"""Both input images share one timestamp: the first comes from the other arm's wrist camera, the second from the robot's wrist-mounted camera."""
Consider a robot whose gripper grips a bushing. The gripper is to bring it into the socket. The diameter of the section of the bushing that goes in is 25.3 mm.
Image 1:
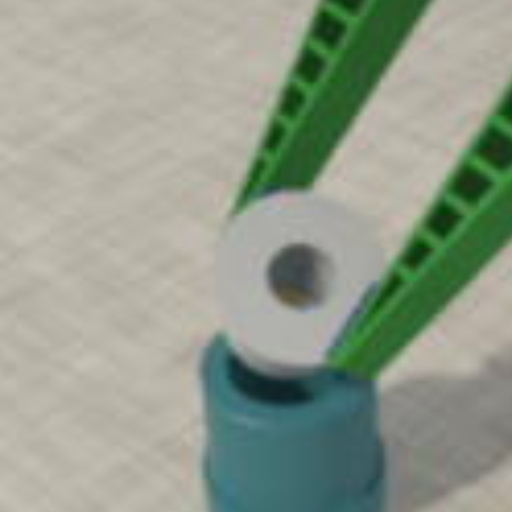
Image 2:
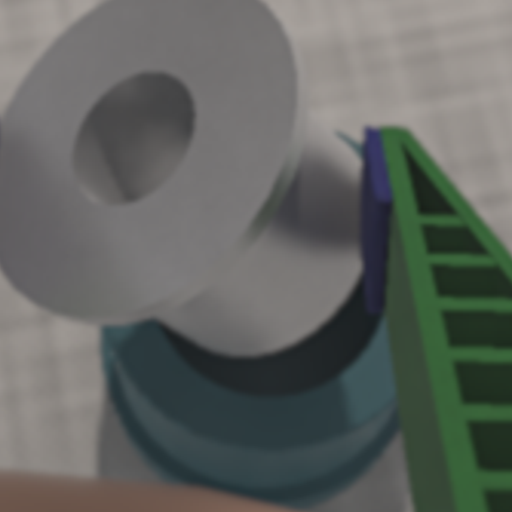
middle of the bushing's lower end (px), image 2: (264,235)
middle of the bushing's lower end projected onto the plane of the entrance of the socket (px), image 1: (287,367)
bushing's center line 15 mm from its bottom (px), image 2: (184,176)
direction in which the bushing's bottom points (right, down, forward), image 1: [-0.11, 0.21, 0.97]
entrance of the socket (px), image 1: (287,363)
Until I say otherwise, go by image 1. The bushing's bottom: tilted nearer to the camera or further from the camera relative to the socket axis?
further
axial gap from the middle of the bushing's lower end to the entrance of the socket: 13.5 mm
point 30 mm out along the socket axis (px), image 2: (280,192)
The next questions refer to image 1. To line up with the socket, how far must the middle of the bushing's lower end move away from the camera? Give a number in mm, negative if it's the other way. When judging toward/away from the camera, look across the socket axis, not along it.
1.3
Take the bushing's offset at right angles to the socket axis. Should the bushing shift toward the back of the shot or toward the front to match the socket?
Toward the back
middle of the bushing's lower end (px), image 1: (284,318)
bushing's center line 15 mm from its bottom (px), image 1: (295,292)
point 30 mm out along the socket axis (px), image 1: (280,249)
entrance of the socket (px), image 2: (270,276)
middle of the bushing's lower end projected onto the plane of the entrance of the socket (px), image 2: (261,270)
